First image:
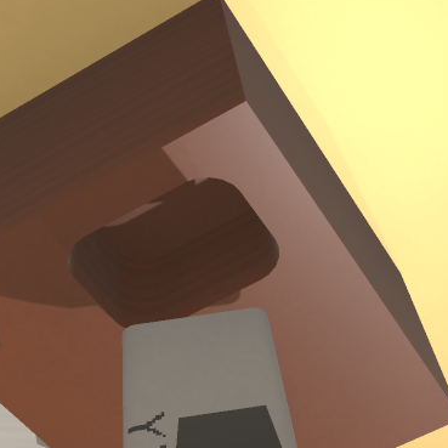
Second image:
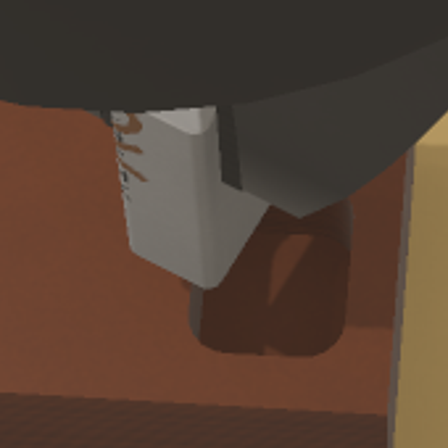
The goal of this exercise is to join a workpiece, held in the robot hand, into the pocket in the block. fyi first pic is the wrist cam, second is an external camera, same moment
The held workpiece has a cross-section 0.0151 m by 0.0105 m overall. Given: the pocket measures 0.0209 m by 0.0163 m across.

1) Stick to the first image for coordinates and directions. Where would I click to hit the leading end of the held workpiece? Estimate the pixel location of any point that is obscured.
(198, 351)
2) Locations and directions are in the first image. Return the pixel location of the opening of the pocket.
(174, 259)
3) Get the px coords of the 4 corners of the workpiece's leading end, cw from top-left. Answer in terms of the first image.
(119, 325), (266, 304), (273, 376), (134, 397)
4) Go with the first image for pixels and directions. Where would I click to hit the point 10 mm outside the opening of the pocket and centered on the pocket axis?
(180, 327)
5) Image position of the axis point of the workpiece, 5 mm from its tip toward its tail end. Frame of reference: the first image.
(203, 388)
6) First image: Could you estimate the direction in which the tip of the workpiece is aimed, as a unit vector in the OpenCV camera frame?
[-0.08, -0.46, 0.88]
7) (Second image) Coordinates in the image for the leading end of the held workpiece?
(206, 213)
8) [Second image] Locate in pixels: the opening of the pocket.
(271, 265)
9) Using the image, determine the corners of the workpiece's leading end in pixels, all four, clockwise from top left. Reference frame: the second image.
(198, 134), (287, 178), (213, 294), (124, 249)
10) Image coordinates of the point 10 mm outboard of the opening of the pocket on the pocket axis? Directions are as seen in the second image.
(267, 217)
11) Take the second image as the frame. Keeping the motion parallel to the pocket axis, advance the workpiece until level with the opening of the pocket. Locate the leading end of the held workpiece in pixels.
(210, 248)
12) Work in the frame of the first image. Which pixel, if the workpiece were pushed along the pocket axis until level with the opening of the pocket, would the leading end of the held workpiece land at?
(193, 301)
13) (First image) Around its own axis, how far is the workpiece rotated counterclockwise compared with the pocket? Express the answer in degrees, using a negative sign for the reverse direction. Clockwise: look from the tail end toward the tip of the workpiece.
-24.8
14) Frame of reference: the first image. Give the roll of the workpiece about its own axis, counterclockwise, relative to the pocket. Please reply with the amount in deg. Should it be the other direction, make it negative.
-24.8
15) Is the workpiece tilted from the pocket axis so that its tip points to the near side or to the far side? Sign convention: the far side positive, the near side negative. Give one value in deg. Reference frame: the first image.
1.9
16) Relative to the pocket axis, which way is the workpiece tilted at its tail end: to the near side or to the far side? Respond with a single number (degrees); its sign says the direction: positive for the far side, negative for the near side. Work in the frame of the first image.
-1.9
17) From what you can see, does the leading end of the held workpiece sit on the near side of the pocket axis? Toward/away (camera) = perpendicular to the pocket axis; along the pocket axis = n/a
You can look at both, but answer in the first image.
no
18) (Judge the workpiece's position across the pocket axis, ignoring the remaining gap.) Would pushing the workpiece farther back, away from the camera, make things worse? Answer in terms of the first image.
Yes
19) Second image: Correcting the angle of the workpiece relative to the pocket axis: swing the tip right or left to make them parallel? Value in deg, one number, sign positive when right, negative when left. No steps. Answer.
1.2
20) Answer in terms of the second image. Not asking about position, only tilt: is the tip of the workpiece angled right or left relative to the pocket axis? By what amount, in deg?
1.2° left
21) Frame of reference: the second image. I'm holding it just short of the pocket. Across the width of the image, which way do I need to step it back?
To the right.
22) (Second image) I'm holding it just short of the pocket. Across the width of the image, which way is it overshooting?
To the left.
